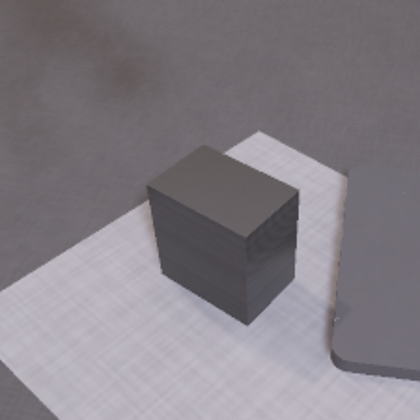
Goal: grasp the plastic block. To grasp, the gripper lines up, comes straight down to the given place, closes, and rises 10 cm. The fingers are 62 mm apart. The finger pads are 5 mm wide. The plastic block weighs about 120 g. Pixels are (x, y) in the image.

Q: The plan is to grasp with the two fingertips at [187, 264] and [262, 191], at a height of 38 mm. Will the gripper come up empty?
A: No.
